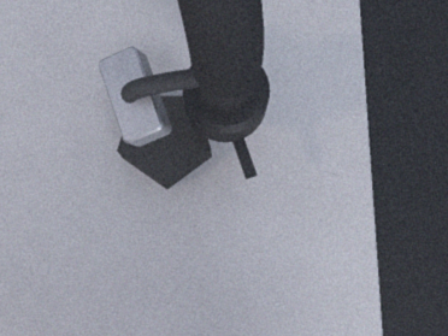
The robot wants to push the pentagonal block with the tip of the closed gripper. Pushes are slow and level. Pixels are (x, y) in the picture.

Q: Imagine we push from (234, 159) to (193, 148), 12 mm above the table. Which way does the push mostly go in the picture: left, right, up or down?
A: left

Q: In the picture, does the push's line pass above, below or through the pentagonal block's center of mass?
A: Through it

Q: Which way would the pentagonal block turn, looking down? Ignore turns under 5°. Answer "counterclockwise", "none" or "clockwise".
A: none
